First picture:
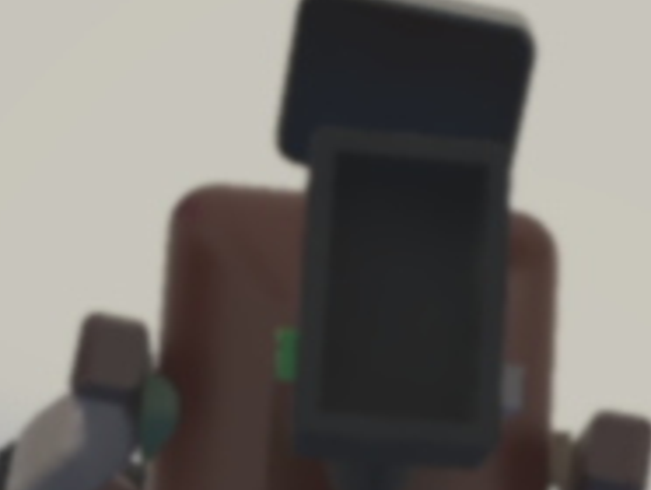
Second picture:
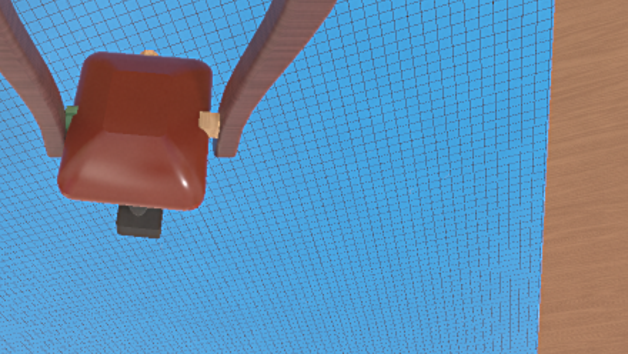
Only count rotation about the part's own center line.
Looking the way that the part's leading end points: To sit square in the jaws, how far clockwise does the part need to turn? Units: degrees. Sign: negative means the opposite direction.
-7
